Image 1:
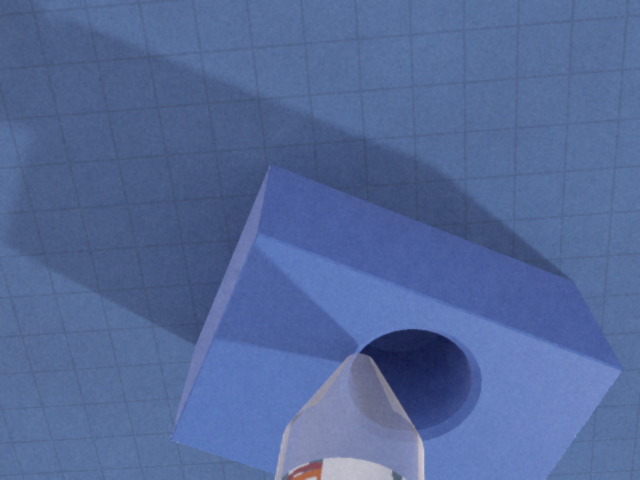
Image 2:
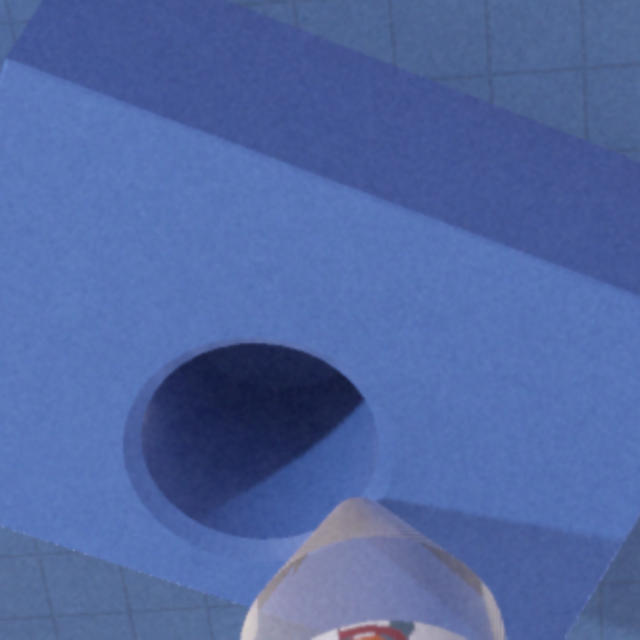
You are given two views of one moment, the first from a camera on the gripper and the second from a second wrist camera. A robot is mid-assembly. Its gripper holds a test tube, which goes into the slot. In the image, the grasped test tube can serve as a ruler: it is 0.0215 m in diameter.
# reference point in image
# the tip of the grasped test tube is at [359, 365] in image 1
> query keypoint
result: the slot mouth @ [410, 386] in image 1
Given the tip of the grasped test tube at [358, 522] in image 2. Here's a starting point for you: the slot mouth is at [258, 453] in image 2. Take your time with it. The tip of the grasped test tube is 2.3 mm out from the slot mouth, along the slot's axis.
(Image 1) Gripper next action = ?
Swing the test tube's rear end 6° to the right and 6° toward the viewer, pivoting on its tip. Move the test tube 8.4 mm to the right and 7.0 mm away from the viewer. Then slide it straight in.
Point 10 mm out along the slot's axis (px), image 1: [416, 422]
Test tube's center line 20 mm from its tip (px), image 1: [351, 454]
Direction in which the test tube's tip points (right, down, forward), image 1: [0.10, -0.54, 0.84]
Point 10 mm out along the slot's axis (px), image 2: [248, 523]
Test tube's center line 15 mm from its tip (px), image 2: [369, 620]
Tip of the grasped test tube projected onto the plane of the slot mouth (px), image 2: [359, 507]
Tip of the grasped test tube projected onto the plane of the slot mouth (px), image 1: [359, 358]
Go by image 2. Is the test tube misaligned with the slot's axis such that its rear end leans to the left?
No
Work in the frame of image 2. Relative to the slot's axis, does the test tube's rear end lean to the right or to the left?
Right
